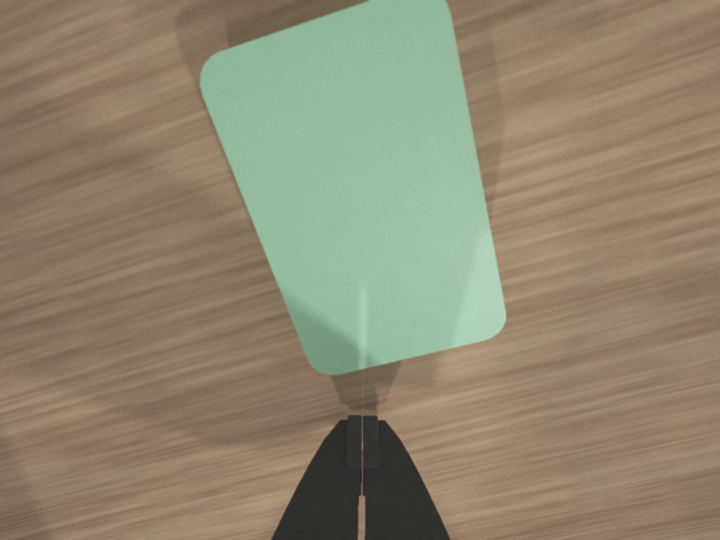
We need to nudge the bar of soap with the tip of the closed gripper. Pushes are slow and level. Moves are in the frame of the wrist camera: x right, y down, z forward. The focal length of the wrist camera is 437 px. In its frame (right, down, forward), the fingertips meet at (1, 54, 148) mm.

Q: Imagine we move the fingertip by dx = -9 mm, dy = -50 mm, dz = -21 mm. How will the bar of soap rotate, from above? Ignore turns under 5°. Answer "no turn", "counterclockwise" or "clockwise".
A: clockwise
